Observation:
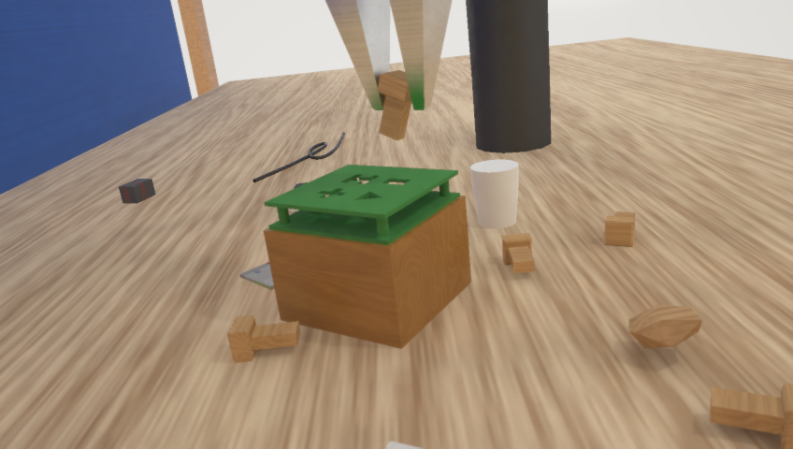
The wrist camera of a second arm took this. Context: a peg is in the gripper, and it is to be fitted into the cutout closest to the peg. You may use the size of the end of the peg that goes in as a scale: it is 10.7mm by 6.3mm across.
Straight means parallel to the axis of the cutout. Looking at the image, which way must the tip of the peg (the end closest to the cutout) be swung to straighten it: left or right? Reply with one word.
right
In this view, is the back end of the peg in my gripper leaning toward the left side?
No
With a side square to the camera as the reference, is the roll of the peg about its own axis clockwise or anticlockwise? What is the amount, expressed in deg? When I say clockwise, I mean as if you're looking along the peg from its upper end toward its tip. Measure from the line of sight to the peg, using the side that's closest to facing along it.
31 degrees clockwise
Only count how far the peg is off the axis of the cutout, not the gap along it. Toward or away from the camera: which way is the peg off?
Away from the camera
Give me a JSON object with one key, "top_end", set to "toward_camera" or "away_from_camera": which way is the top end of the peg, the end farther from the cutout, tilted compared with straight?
{"top_end": "toward_camera"}
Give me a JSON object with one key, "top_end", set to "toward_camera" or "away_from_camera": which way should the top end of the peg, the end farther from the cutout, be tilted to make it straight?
{"top_end": "away_from_camera"}
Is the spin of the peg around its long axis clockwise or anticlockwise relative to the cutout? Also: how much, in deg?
2 degrees clockwise
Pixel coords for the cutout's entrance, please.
[396, 181]
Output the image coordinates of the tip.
[391, 135]
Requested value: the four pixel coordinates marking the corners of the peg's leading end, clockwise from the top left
[378, 132], [386, 130], [404, 138], [396, 140]
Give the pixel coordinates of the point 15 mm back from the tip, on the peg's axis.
[397, 105]
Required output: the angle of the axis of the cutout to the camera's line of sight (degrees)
74
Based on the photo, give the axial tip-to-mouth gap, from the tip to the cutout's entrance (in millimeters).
21
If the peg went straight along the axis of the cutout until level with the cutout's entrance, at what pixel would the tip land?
[396, 178]
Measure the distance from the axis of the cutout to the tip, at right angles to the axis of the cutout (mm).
6
